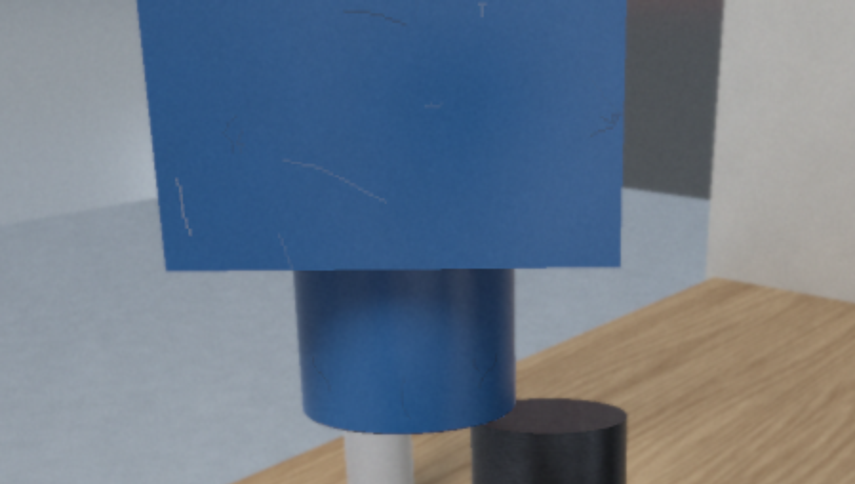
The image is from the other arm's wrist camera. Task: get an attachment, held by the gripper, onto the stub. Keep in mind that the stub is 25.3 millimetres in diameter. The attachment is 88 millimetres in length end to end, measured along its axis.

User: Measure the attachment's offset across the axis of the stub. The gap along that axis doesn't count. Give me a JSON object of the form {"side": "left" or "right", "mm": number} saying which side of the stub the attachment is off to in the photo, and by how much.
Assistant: {"side": "left", "mm": 21.7}

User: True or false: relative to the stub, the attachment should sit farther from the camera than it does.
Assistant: True

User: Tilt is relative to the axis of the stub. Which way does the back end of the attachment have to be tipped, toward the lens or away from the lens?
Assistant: Away from the lens

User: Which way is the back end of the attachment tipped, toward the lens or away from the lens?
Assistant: Toward the lens
